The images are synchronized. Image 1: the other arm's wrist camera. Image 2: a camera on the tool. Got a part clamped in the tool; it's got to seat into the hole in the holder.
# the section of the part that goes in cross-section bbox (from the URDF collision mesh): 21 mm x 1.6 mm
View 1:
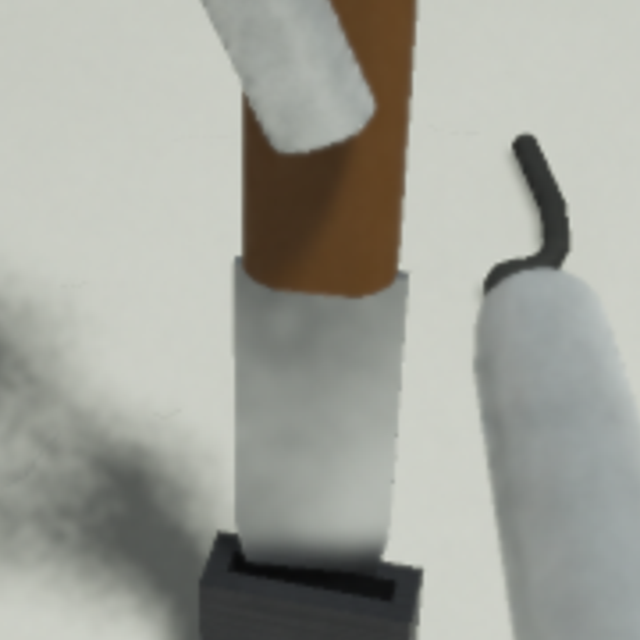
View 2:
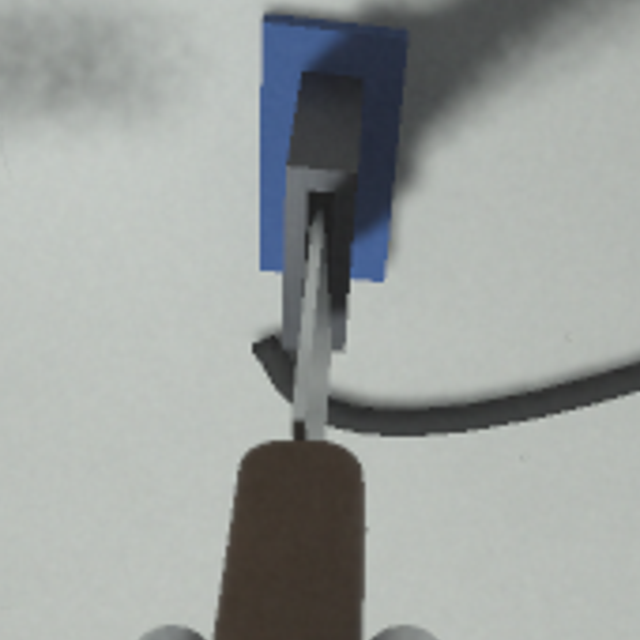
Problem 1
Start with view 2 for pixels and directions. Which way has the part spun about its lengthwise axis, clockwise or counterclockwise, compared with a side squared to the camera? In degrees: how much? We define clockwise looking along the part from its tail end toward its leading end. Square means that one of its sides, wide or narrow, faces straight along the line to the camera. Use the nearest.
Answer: Counterclockwise, 8°
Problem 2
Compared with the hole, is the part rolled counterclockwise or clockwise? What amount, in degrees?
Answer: Counterclockwise, 6°
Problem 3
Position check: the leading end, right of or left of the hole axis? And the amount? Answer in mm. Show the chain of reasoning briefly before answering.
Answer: Leading end at (324, 266), hole at (317, 265)
Gap along the axis ≈ 0.8 mm
Pushed straight in, it lands at (324, 264)
Its miss has a component of 6.9 px right
Scale that way ≈ 6.63 px/mm
Offset = 6.9 / 6.63 = 1.0 mm
Answer: Right, 1.0 mm
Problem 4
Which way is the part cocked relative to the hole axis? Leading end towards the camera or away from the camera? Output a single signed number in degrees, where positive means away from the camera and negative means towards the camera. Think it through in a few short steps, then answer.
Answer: If it were straight, the part would be seen about 29° from end-on
It's seen about 29° from end-on
Its tail end leans 29 - 29 = 0°
Answer: 0
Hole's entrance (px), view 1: (312, 576)
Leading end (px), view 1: (311, 566)
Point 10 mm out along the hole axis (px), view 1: (313, 526)
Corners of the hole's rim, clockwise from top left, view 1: (234, 550), (397, 581), (392, 602), (226, 571)
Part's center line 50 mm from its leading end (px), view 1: (320, 286)
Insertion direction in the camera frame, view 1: [-0.04, 0.77, 0.64]
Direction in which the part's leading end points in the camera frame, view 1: [-0.04, 0.77, 0.63]
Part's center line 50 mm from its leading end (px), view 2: (306, 476)
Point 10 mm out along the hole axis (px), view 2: (313, 300)
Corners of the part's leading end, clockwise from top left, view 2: (317, 209), (323, 209), (330, 319), (325, 319)
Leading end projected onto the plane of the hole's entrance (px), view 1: (311, 570)
